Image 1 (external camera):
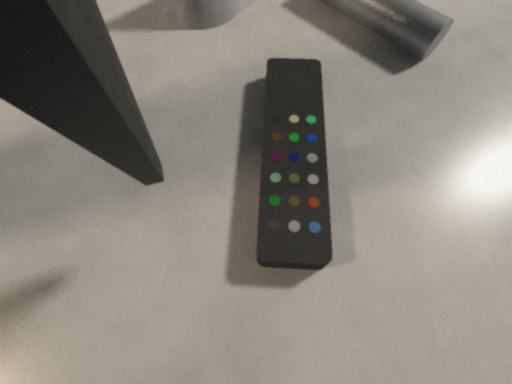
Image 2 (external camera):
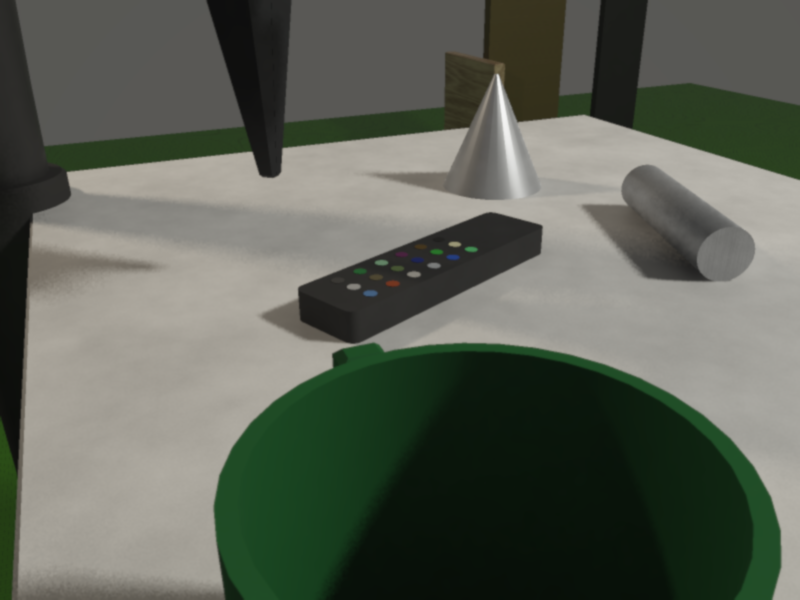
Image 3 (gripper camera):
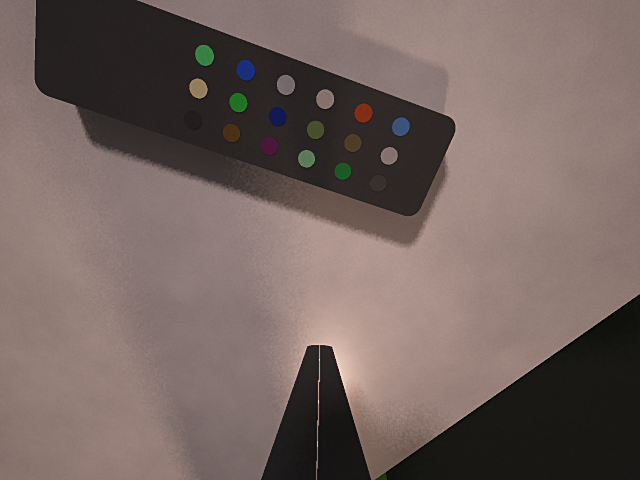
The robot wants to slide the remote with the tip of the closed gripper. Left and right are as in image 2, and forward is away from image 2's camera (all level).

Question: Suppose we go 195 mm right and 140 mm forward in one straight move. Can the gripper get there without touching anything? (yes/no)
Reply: yes
